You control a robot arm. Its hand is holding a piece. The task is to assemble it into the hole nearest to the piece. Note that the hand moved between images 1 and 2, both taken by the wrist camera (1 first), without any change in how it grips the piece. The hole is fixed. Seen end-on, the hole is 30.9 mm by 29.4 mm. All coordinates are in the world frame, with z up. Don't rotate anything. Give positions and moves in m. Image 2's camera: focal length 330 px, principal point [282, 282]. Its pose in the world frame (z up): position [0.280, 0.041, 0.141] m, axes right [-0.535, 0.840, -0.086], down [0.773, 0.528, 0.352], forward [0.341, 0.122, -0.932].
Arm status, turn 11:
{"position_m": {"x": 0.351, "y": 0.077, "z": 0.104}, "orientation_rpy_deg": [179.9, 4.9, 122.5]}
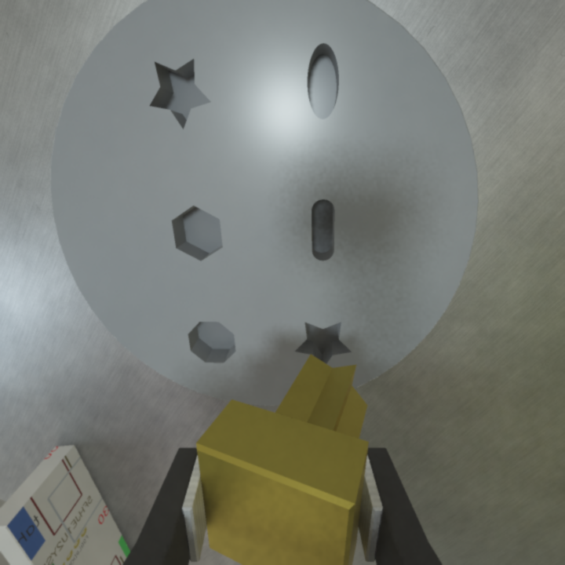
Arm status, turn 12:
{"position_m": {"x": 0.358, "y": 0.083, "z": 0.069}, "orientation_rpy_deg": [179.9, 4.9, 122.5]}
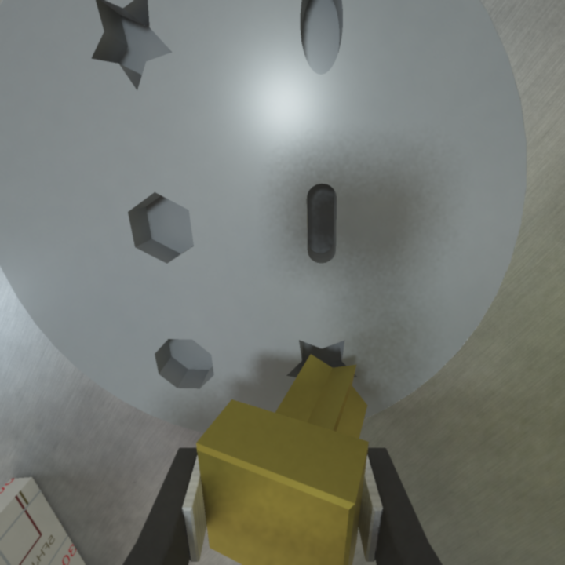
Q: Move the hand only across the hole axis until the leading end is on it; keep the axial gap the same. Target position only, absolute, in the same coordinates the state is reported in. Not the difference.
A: {"x": 0.358, "y": 0.078, "z": 0.069}
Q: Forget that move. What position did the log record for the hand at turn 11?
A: {"x": 0.351, "y": 0.077, "z": 0.104}
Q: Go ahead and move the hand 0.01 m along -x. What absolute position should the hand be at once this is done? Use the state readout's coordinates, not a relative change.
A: {"x": 0.348, "y": 0.083, "z": 0.069}
